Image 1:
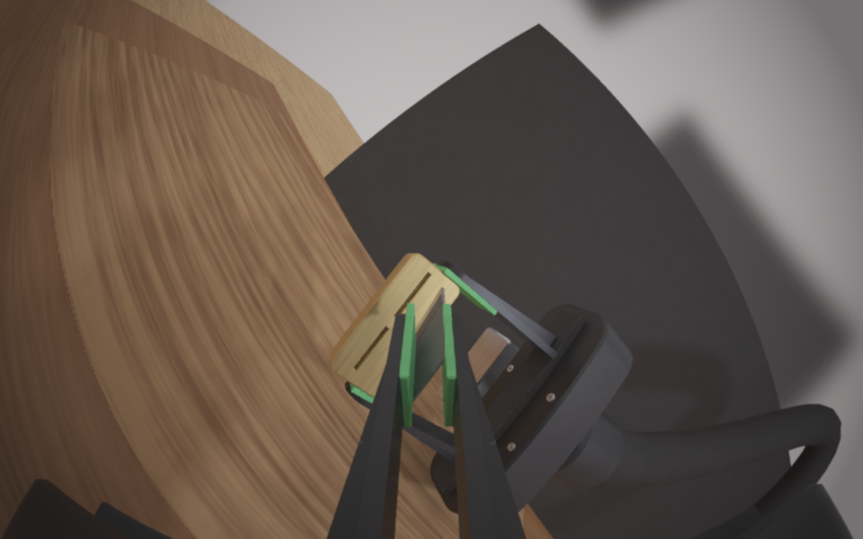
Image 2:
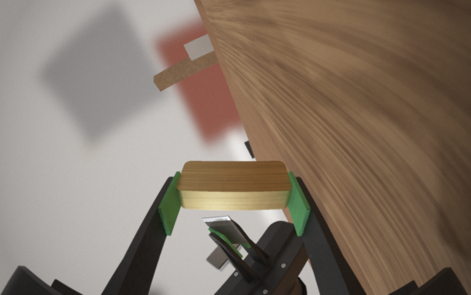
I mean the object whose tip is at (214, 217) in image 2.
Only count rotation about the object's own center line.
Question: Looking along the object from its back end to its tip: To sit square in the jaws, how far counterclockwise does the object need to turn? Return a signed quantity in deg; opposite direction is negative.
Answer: 27.8
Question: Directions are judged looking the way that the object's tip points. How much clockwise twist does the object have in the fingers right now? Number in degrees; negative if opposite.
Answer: 27.8
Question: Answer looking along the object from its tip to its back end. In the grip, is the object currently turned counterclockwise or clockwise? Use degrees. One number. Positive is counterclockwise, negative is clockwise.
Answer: 27.8
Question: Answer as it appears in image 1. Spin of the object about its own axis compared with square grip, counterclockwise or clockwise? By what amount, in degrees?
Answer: Clockwise, 27.8°
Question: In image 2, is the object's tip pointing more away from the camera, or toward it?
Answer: Toward
